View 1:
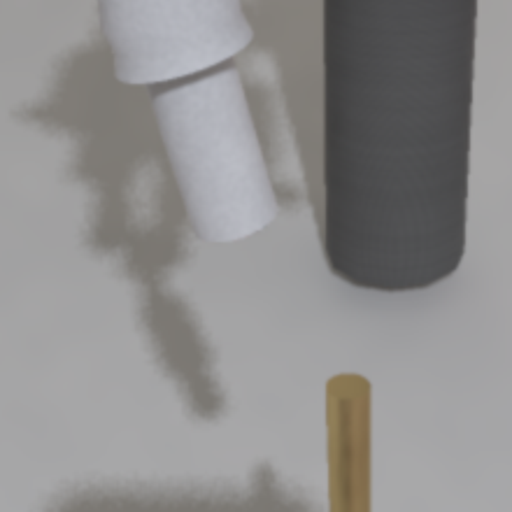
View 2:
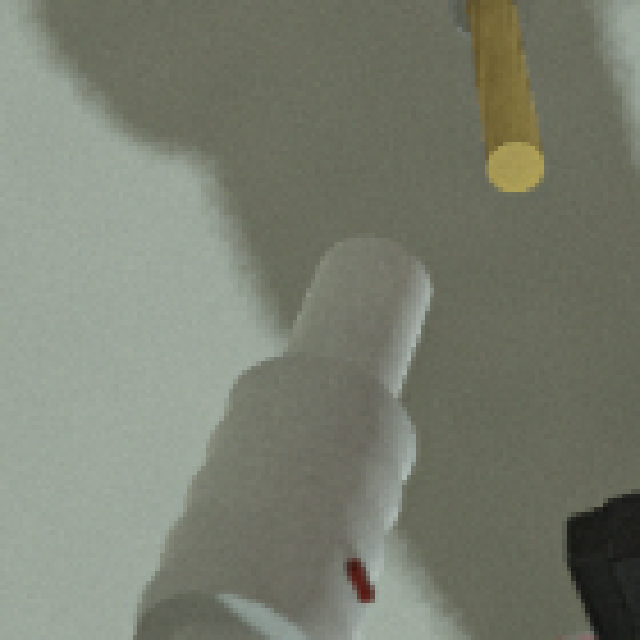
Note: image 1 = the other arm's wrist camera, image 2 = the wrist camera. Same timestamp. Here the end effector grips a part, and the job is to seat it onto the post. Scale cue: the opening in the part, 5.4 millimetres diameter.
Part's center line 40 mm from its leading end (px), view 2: (249, 621)
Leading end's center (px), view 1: (236, 222)
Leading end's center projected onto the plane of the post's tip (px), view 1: (245, 364)
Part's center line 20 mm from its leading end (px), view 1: (183, 52)
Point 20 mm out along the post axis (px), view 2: (532, 277)
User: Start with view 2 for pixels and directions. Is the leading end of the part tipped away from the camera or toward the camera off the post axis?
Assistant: Toward
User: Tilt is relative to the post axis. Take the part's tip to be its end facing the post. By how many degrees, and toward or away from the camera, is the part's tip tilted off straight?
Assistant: 4 degrees, toward the camera.
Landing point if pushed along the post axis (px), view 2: (373, 180)
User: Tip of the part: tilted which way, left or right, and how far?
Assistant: 13° to the right
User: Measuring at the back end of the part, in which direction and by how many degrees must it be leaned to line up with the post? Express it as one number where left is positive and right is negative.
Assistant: -13°
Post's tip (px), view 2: (515, 167)
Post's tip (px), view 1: (348, 386)
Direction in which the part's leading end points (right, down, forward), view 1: [0.19, 0.81, 0.55]
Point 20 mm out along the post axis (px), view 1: (346, 228)
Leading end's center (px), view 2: (374, 281)
